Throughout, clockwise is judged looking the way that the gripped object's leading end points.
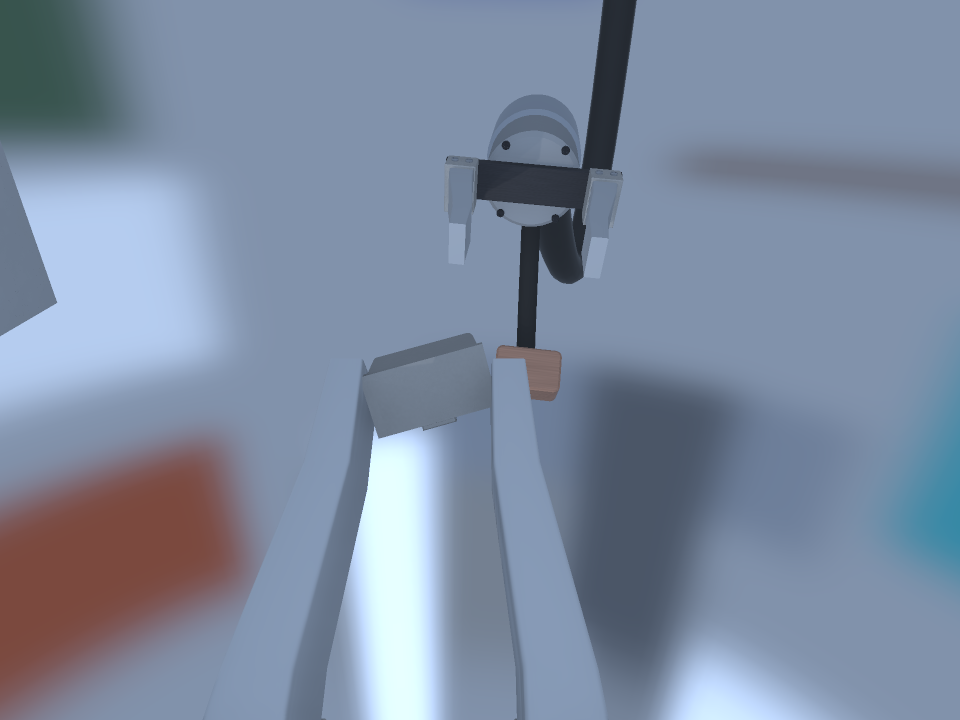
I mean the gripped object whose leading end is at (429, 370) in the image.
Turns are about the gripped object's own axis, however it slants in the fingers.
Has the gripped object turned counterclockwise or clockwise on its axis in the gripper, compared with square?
counterclockwise
